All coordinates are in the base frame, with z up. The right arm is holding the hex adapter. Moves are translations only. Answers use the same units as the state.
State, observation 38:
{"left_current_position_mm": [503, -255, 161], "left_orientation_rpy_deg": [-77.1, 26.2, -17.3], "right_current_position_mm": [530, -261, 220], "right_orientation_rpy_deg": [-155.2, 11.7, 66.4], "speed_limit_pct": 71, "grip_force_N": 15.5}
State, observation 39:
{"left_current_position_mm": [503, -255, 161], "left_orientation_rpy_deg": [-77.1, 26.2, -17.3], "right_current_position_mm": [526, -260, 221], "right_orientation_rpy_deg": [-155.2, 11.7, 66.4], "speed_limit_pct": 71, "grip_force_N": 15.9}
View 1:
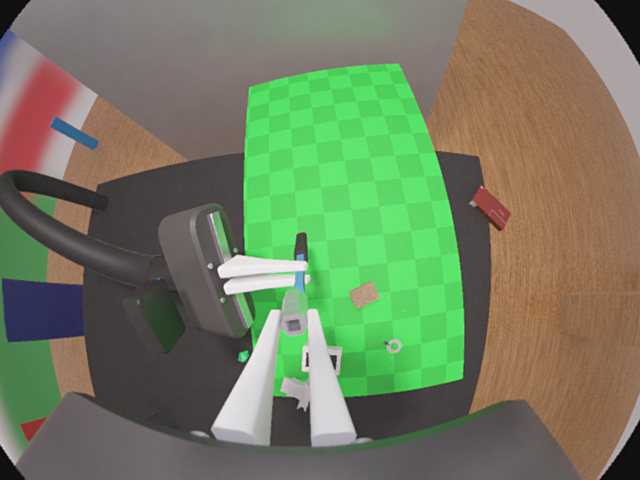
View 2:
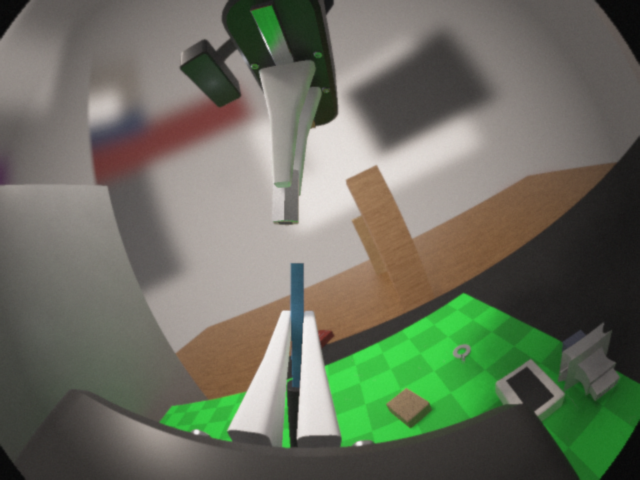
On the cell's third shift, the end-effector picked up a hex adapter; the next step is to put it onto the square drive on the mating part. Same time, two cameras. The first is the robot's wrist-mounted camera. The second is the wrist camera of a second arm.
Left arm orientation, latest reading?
[-77.1, 26.2, -17.3]
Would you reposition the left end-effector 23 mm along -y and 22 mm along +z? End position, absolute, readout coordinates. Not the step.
[503, -278, 183]
